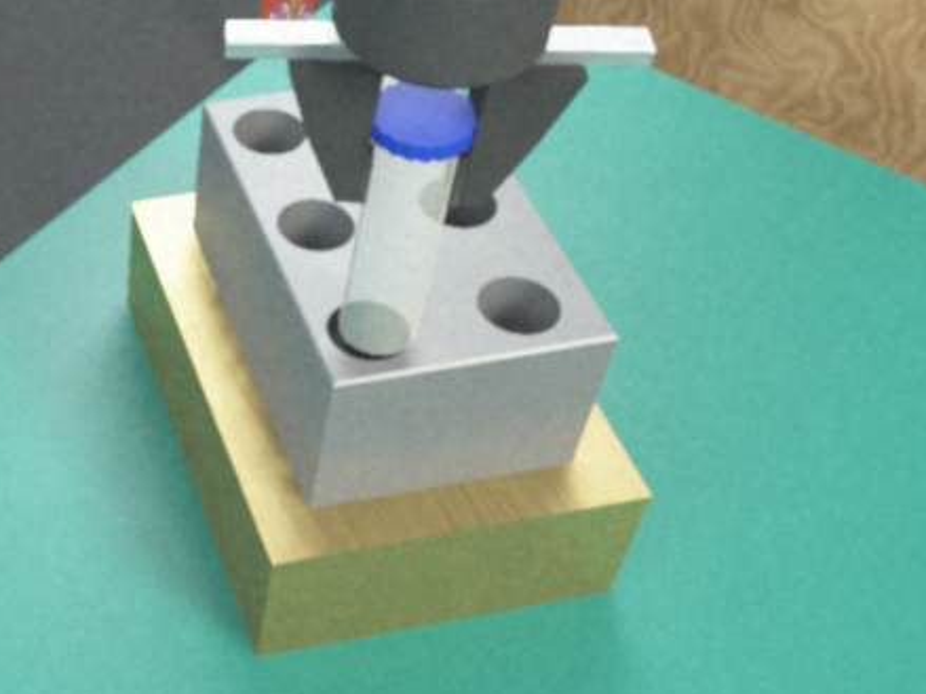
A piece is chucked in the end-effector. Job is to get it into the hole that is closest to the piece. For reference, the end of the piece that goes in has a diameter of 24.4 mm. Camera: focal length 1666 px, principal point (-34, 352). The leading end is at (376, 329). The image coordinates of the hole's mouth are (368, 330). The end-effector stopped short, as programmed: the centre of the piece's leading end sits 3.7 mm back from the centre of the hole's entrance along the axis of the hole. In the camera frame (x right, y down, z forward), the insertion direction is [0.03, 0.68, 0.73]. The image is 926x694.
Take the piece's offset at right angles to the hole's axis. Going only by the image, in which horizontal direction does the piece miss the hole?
Rightward
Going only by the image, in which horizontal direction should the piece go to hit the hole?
Leftward
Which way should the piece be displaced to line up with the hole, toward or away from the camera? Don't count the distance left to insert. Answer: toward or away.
away
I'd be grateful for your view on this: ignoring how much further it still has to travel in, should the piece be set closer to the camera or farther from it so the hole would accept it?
farther
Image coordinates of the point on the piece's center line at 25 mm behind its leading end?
(388, 274)
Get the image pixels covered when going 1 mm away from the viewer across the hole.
2.2
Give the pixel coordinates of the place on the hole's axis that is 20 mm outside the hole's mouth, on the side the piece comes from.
(377, 286)
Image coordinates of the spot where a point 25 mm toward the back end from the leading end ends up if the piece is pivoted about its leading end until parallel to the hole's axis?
(388, 274)
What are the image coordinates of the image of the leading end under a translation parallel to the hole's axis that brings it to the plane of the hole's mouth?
(375, 337)
